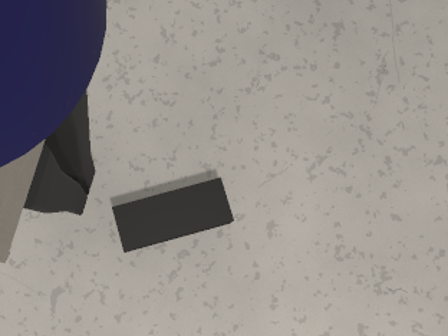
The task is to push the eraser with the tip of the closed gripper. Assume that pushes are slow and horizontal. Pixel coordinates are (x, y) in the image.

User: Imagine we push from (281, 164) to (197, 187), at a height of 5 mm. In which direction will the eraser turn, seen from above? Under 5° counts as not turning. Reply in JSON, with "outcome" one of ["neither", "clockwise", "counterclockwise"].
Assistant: {"outcome": "counterclockwise"}
